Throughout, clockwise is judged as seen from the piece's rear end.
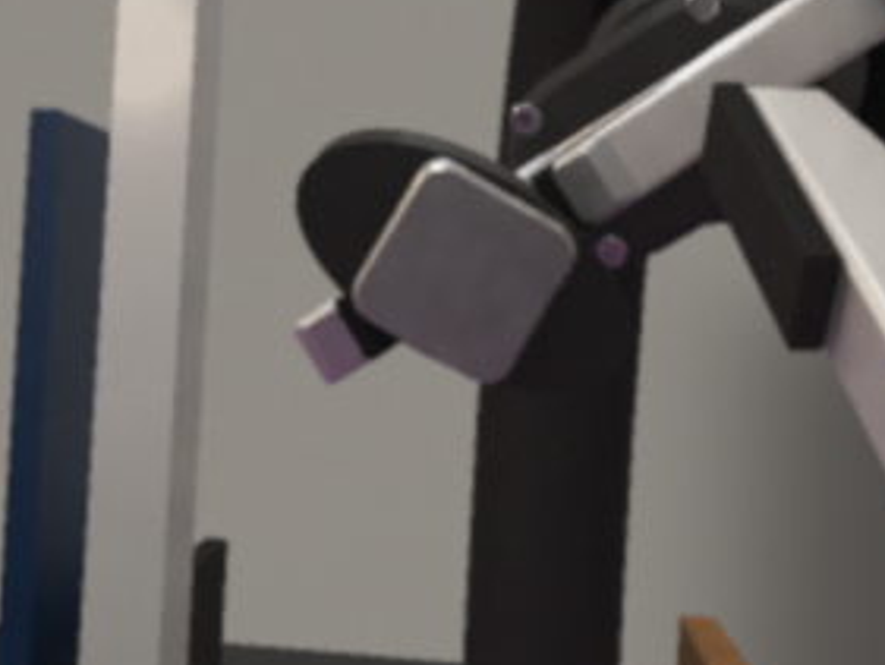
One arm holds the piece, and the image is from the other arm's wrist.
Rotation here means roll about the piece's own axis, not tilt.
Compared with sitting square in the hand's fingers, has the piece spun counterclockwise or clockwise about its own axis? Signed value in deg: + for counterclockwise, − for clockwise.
-25
